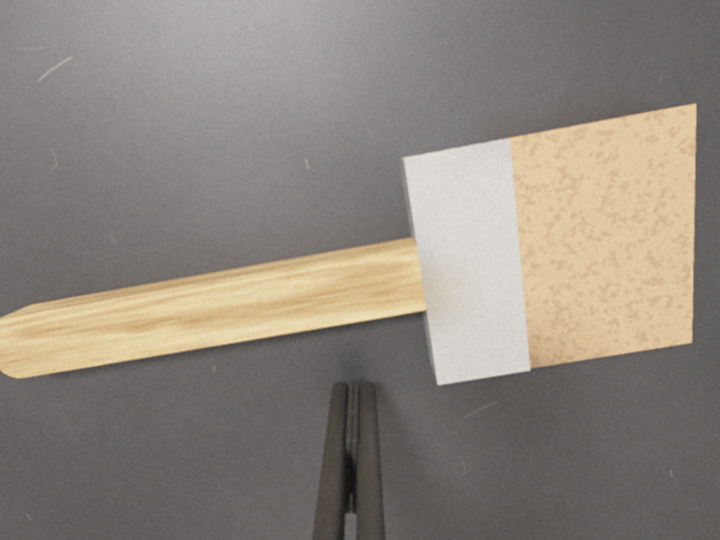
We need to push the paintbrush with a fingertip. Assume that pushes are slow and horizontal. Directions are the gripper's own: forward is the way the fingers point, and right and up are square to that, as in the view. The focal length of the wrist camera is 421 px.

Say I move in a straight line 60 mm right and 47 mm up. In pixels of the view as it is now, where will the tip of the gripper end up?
(575, 261)

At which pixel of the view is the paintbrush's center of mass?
(421, 272)

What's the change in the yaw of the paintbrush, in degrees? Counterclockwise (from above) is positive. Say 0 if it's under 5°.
21

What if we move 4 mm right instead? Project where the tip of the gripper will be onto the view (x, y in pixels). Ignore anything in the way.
(368, 410)

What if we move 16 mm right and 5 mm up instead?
(407, 394)

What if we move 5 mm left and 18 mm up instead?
(337, 356)
